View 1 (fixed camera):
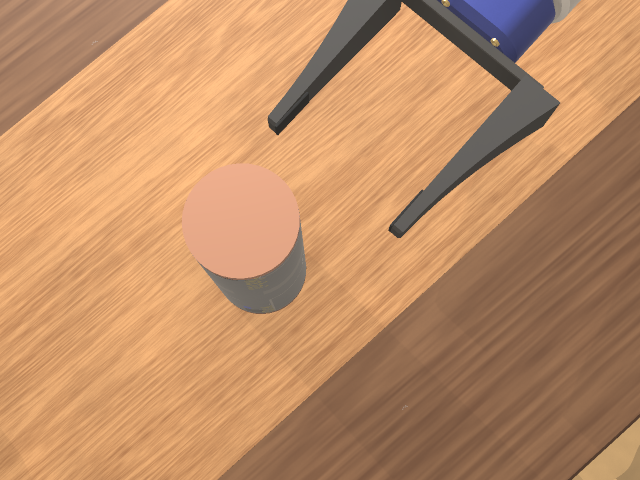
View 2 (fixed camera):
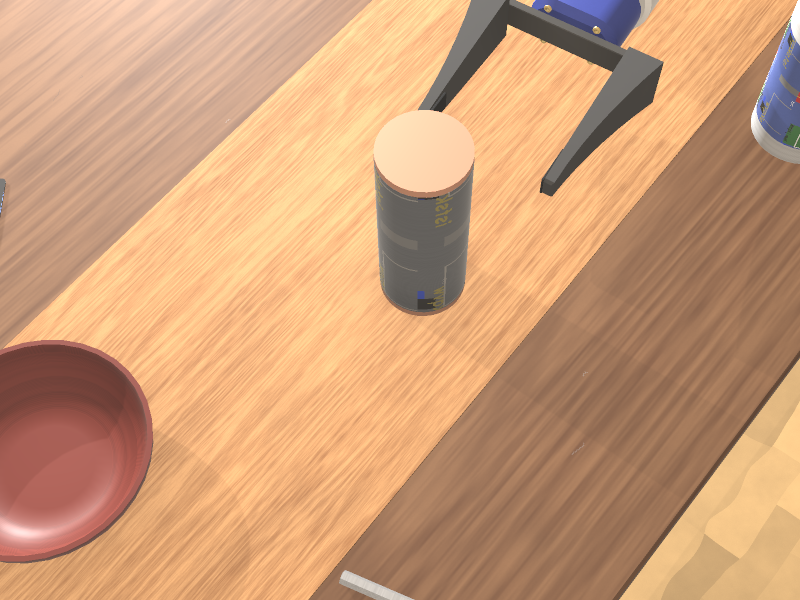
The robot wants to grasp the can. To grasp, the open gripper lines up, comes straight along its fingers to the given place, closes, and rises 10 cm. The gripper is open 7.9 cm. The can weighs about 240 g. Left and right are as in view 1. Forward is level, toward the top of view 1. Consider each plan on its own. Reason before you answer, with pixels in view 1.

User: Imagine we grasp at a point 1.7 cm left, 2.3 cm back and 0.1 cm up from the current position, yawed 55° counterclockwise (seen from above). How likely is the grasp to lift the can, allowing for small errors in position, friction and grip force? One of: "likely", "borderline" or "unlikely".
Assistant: Open fingertips: [225, 236] and [373, 204]
Their height above the table: 6.8 cm
Way in: a finger hits the can at [218, 209].
Answer: unlikely

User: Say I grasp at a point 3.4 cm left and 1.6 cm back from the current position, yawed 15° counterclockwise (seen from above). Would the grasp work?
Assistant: Open fingertips: [202, 176] and [335, 241]
Their height above the table: 6.7 cm
Way in: clear.
The fingers overlap it by 0.4 cm from their tips.
They only catch its edge, so the first finger pushes it aside.
Answer: No.

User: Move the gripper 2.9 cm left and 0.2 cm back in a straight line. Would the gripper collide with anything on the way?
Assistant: Path of the gripper's tip: [332, 179] to [278, 182]
Height above the table: 6.7 cm to 6.7 cm
Nothing is in the way.
Answer: No
